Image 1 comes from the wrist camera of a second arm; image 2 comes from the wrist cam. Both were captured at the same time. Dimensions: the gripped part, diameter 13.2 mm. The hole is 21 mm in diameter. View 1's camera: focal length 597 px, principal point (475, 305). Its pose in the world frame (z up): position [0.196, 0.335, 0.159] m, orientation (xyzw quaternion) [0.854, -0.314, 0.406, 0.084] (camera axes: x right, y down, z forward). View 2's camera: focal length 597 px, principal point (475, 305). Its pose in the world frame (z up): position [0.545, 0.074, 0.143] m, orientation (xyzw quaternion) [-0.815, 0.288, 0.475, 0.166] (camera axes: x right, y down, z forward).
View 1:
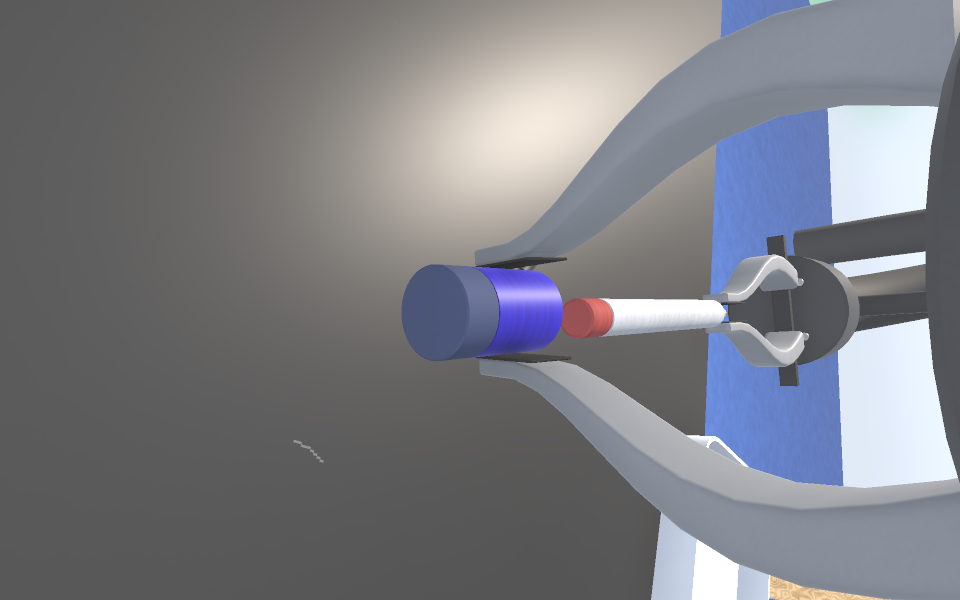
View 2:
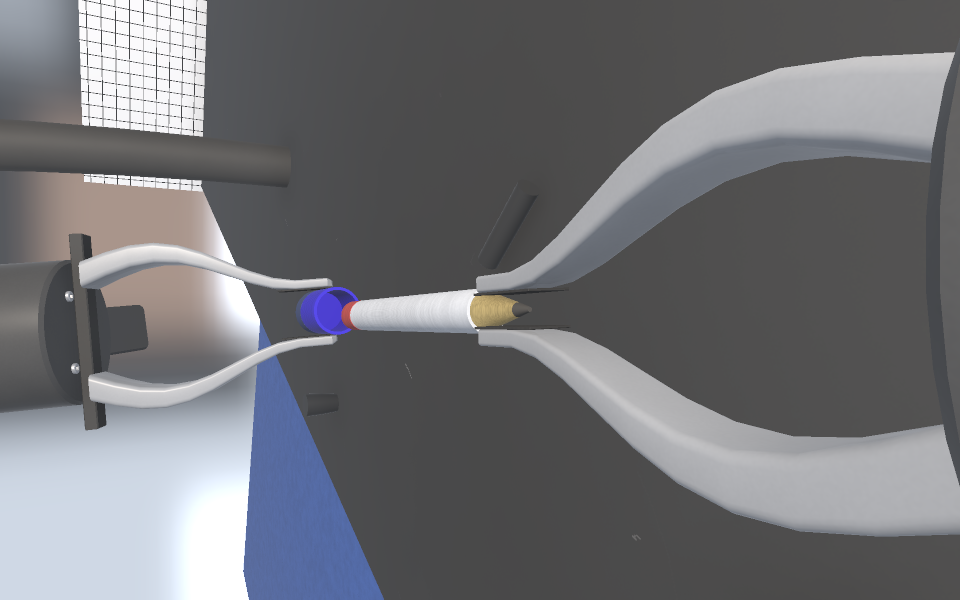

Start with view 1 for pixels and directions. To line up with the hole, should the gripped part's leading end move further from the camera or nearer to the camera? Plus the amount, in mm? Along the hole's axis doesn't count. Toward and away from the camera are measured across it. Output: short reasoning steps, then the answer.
View 1: leading end at (575, 318), hole at (528, 310)
View 2: leading end at (354, 315), hole at (337, 310)
Let g be the gap along the axis, d the offset away from view 1's camera, and s the offset downward in view 1
s ≈ 2.8 mm
In view 1 it looks 15.0 mm out along the axis: 0.59 g - 0.8 d + 0.01 s = 15.0
In view 2 it looks 7.4 mm out along the axis: 0.28 g + 0.96 d + 0.01 s = 7.4
Solving: g = 25.6 mm, d = 0.2 mm
Answer: Nearer, 0.2 mm
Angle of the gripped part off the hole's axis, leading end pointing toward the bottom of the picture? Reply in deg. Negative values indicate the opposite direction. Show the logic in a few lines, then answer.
Leading end at (575, 318)
50 mm back along its center line: (644, 316)
If it were straight, that would be at (644, 315)
The difference has a component of 0.2 px toward the bottom of the picture
At about 2.57 px/mm, that's 0.2 / 2.57 = 0.1 mm
Its back end leans asin(0.1 / 50) = 0° that way
Answer: 0
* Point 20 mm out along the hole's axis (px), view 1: (566, 310)
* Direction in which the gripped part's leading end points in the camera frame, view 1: [-0.66, 0.00, -0.75]
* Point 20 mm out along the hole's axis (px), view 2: (350, 309)
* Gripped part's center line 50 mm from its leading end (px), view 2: (394, 314)
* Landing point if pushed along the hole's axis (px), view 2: (338, 316)
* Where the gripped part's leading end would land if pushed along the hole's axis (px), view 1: (528, 320)
